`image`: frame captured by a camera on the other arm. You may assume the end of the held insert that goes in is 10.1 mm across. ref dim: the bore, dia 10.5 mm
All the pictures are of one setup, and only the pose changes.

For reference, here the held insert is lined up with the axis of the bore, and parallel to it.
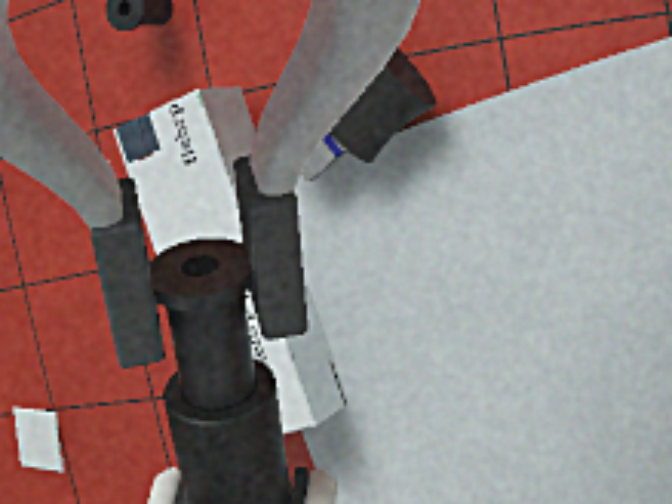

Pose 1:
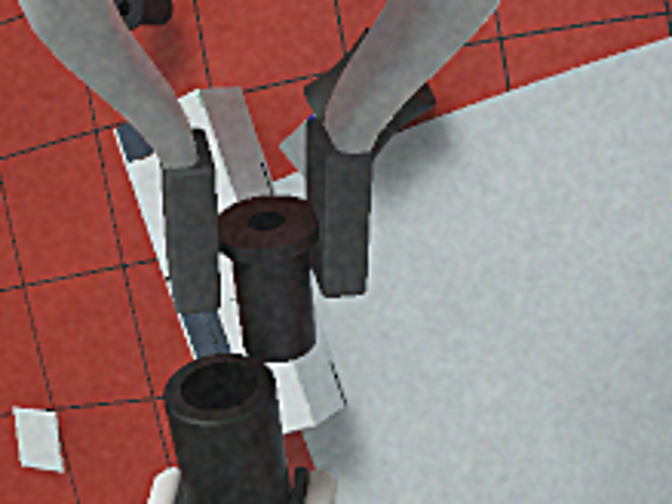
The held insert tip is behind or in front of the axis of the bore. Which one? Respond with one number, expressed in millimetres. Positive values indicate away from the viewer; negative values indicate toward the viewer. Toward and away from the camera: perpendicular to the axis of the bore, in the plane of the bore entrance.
4.2

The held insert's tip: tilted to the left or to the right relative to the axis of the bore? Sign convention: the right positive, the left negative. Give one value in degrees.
0

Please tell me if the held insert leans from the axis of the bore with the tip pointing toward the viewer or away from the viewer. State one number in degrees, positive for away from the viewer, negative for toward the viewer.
0

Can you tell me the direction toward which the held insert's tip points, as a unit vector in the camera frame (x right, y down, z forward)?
[0.00, 0.72, 0.70]

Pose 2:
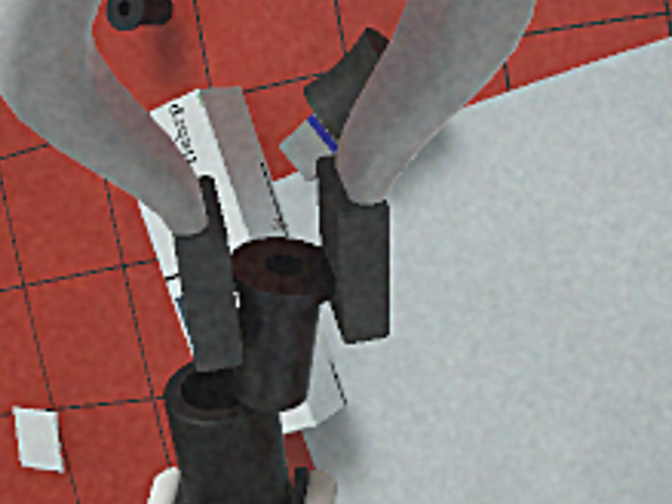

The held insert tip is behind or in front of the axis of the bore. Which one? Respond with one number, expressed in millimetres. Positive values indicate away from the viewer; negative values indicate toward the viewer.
-4.0

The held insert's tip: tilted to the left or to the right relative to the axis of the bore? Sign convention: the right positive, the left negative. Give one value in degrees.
-11

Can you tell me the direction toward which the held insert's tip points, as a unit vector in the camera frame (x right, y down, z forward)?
[-0.18, 0.74, 0.65]

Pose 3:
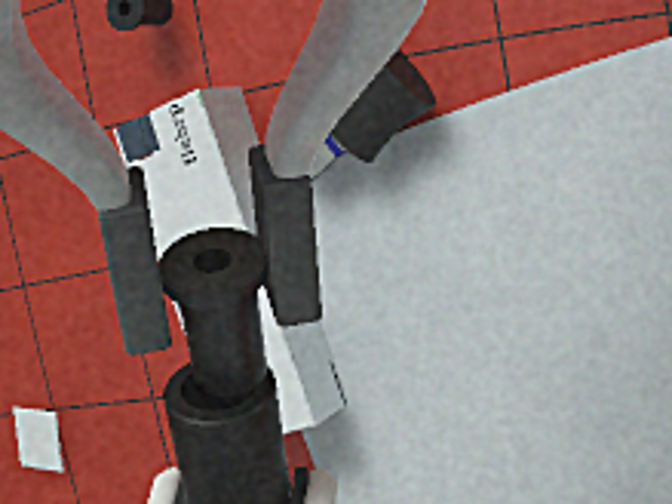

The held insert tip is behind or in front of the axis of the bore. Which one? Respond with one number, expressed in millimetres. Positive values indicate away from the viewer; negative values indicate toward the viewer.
1.9

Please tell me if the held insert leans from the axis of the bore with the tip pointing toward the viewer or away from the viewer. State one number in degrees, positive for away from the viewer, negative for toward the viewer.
7

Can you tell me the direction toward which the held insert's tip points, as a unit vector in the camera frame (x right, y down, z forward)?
[-0.02, 0.64, 0.77]

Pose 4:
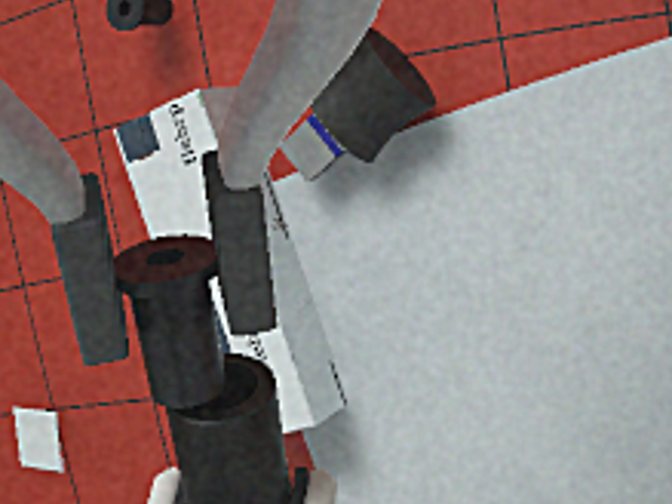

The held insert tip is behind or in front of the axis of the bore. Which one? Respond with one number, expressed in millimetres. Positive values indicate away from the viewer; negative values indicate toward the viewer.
-1.9

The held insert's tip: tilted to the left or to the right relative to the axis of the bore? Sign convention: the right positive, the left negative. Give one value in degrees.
0

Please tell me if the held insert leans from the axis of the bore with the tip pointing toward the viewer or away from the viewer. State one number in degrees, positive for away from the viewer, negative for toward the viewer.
-7

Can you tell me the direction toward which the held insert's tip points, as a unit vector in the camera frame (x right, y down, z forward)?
[0.03, 0.79, 0.61]

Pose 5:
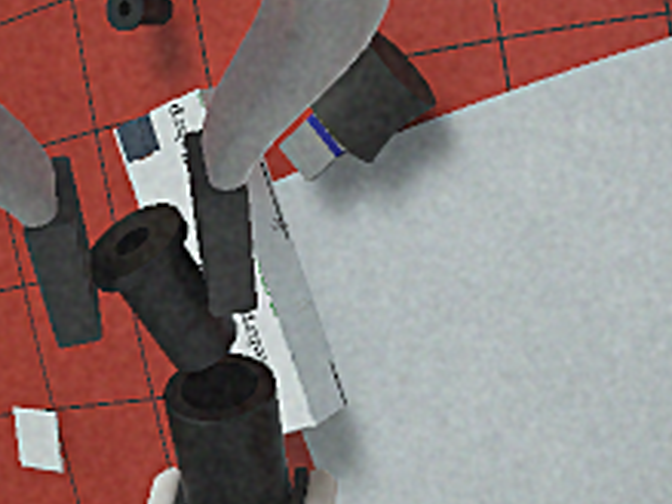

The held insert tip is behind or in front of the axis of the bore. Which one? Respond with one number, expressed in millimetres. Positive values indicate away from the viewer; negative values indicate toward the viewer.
2.0

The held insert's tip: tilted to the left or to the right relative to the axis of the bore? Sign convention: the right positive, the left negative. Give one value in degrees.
21

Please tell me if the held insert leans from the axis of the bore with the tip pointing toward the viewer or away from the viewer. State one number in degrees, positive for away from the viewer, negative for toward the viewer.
2

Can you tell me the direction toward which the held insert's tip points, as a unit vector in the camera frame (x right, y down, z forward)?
[0.34, 0.58, 0.74]

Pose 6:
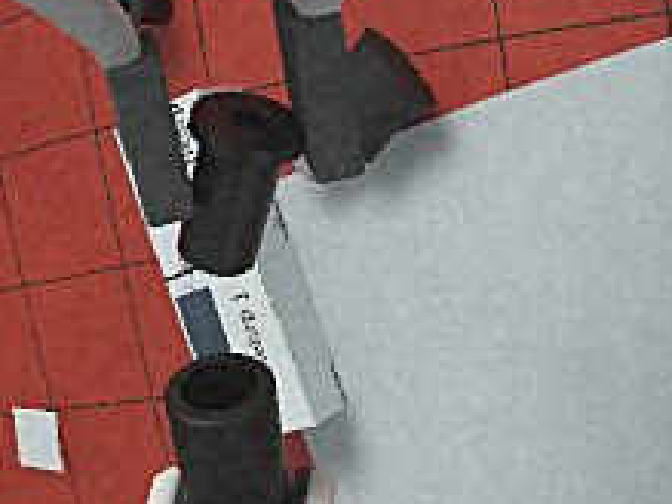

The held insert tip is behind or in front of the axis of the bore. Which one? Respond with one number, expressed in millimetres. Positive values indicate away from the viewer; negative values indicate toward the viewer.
0.5

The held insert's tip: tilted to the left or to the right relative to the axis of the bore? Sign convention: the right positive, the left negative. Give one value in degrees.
-17

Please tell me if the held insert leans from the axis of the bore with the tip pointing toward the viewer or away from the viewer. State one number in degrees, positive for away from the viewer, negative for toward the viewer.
6

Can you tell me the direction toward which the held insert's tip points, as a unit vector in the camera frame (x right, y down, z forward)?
[-0.32, 0.67, 0.68]
